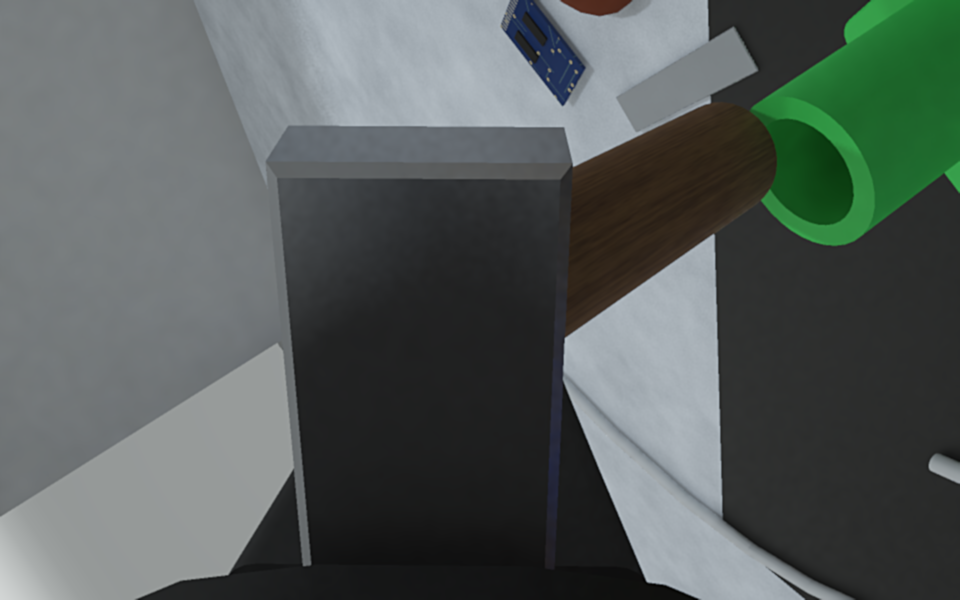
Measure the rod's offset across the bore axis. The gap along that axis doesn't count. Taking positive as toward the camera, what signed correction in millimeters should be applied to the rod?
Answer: +13.0 mm
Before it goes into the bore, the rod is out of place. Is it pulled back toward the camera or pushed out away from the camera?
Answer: Pushed out
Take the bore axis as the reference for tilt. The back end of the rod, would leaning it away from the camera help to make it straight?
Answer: Yes
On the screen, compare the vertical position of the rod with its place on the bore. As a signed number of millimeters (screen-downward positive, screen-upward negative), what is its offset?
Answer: -13.2 mm
